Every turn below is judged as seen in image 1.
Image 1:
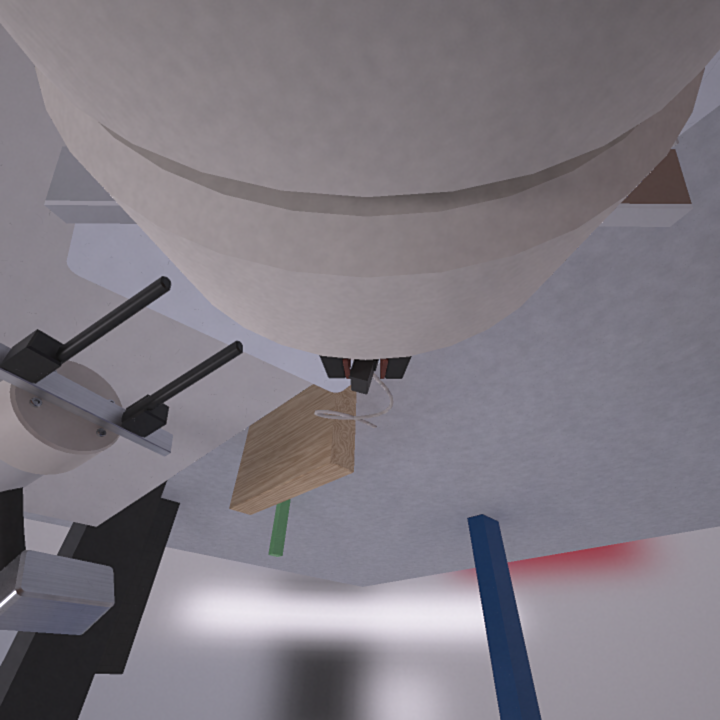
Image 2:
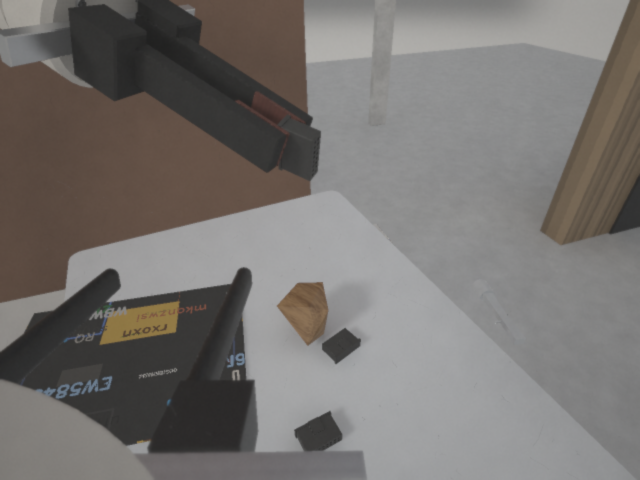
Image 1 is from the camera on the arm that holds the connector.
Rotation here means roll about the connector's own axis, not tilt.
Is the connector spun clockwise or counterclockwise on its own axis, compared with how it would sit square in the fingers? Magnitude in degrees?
clockwise, 15 degrees
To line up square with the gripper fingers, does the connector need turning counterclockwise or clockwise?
counterclockwise
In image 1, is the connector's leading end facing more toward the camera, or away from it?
away
